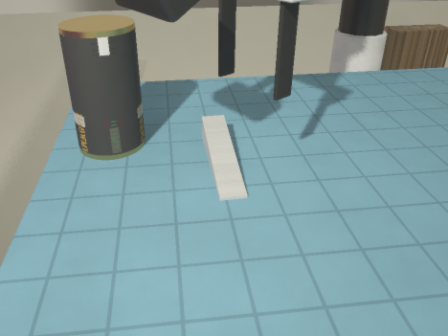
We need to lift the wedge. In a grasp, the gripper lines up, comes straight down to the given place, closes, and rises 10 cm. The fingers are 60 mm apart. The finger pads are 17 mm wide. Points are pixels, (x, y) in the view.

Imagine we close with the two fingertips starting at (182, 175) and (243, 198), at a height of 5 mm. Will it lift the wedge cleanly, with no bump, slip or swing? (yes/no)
no
